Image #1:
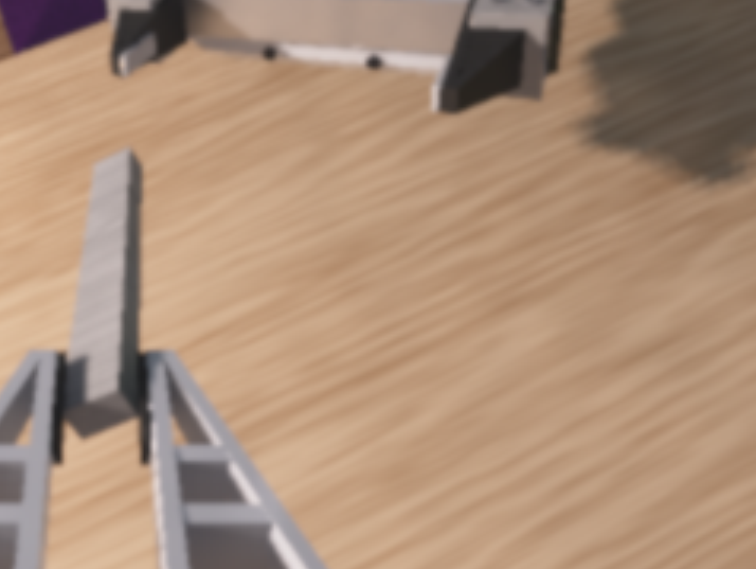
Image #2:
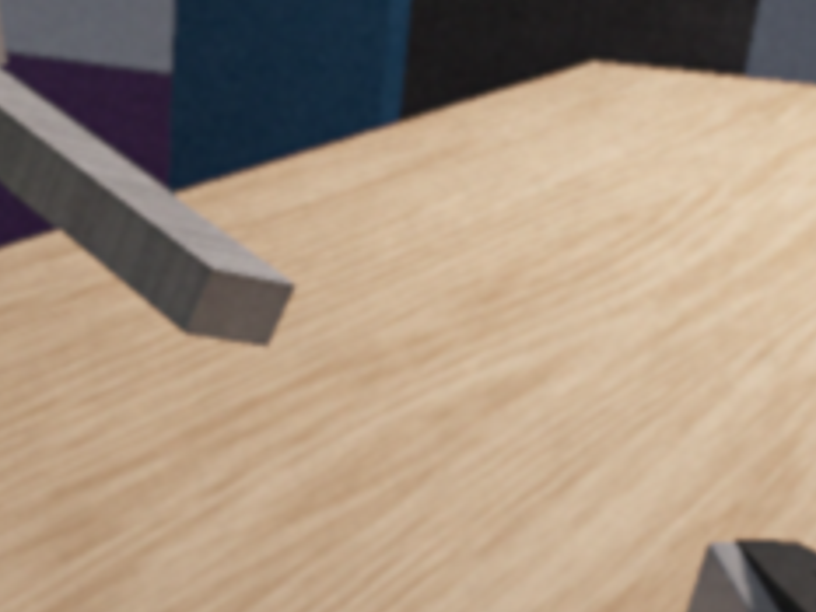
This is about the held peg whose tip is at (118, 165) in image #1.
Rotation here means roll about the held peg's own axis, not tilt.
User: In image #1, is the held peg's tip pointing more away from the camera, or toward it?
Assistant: away
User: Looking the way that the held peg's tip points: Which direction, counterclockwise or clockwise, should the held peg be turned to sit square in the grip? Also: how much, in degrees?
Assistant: clockwise, 31.4°
